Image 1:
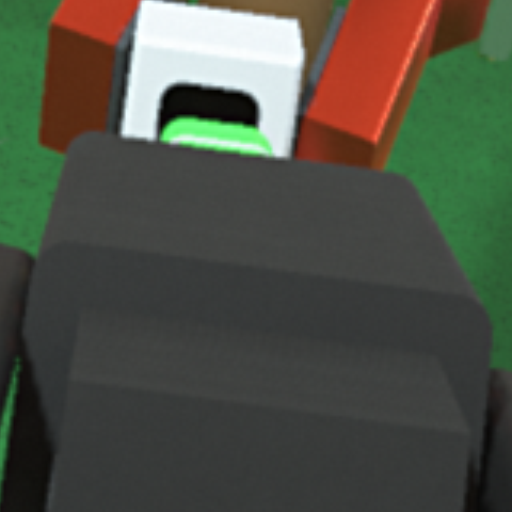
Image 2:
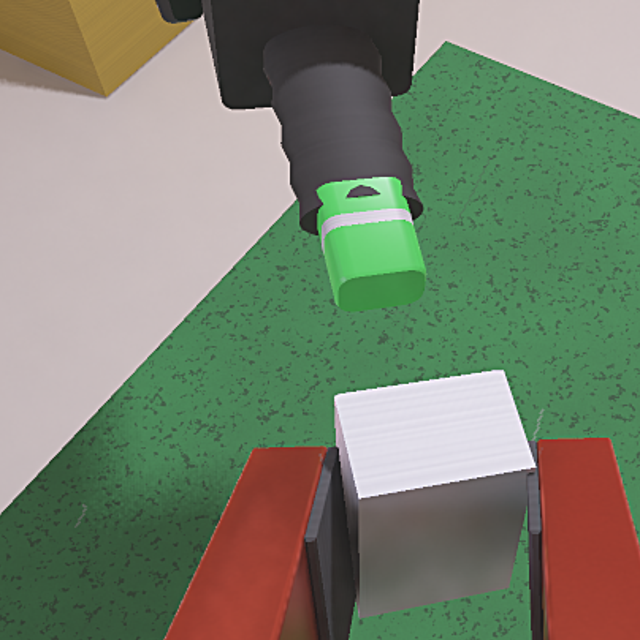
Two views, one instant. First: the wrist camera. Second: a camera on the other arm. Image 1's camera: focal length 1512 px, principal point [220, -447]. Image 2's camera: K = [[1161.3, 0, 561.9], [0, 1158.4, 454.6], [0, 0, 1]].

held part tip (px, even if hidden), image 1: [214, 164]
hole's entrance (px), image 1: [207, 122]
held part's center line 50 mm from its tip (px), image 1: [228, 323]
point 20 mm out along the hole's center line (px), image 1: [206, 187]
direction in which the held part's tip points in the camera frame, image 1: [-0.03, 0.14, 0.99]
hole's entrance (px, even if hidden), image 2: [417, 421]
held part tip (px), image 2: [381, 291]
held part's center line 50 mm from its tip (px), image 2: [313, 25]
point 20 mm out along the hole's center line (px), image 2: [385, 308]
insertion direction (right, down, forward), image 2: [0.29, 0.82, -0.50]
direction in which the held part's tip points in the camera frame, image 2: [0.27, 0.89, -0.38]
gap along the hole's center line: 21 mm
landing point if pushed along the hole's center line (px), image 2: [414, 408]
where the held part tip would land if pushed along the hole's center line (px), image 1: [214, 99]
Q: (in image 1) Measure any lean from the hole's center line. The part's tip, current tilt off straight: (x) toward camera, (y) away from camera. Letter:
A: y
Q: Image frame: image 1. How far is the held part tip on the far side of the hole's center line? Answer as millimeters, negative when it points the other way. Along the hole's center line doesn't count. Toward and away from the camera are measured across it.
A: -3
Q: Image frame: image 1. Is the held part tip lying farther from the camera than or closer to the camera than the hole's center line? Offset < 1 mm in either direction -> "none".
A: closer
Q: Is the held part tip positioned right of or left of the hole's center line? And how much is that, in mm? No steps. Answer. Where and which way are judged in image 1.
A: right, 1 mm
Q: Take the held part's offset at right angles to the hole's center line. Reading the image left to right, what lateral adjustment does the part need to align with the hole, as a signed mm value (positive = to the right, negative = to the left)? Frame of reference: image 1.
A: -1 mm
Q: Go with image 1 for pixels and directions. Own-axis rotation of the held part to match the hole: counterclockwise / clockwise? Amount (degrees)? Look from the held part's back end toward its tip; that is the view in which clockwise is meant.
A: 0 degrees
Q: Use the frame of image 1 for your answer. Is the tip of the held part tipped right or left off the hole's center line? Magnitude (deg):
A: left, 1 degree
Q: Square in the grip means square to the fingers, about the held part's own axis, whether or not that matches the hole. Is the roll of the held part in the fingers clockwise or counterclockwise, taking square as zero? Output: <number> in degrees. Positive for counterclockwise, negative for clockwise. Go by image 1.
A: 6
